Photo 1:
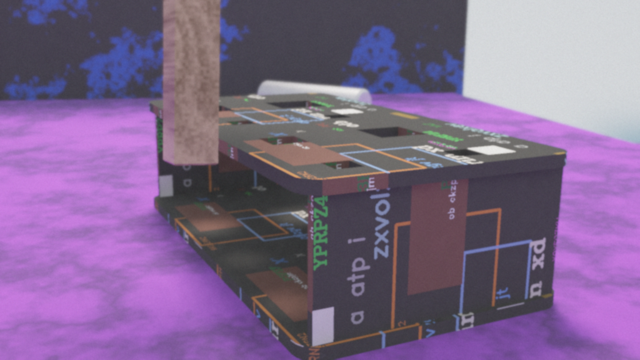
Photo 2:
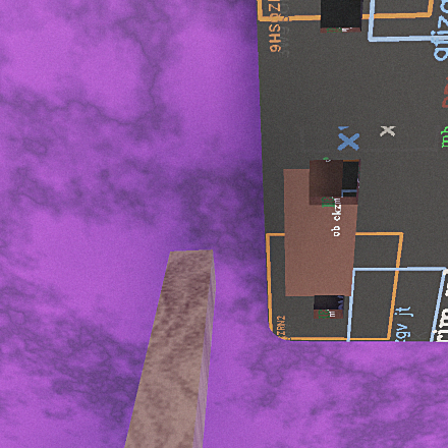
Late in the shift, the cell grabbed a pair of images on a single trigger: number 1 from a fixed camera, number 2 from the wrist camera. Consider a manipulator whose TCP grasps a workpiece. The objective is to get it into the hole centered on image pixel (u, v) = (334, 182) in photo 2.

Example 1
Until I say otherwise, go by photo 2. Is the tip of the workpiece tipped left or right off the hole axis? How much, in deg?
left, 3°
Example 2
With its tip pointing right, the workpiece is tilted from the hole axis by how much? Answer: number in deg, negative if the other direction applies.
-3
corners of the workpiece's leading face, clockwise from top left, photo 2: (172, 251), (211, 250), (214, 283), (176, 285)
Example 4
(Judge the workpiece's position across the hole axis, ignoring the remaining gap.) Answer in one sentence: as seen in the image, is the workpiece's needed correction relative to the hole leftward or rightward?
Its needed correction is rightward.
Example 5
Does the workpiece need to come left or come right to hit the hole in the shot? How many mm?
Right, 34.3 mm
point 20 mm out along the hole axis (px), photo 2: (339, 225)
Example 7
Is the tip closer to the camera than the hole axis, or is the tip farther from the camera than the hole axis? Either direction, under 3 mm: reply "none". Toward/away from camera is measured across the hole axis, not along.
farther
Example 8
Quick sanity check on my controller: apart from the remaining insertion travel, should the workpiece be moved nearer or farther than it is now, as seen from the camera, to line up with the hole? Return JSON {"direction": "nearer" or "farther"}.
{"direction": "nearer"}
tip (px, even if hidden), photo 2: (193, 268)
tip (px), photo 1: (190, 162)
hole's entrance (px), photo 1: (283, 140)
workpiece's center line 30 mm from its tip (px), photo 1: (191, 45)
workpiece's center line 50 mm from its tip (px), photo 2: (173, 398)
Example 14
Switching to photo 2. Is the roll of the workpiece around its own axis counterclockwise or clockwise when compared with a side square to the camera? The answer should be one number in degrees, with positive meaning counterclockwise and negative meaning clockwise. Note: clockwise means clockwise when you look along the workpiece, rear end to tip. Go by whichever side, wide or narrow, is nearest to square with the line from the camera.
13
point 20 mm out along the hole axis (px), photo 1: (283, 76)
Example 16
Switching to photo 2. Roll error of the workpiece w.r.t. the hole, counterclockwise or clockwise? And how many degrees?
0°
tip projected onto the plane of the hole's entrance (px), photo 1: (190, 166)
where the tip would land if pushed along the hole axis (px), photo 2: (194, 265)
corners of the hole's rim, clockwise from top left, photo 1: (258, 138), (293, 135), (309, 142), (273, 145)
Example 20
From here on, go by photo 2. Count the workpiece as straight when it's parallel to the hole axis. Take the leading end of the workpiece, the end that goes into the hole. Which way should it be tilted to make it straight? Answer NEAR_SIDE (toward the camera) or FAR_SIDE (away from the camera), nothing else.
NEAR_SIDE
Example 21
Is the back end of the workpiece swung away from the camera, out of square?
No
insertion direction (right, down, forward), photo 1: [-0.01, 0.97, 0.23]
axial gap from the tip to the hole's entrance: 1.0 mm
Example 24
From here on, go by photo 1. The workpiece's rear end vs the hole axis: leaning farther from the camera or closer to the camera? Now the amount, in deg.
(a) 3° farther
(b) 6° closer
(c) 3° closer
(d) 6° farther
d
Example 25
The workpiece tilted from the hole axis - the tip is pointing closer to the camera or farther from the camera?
closer
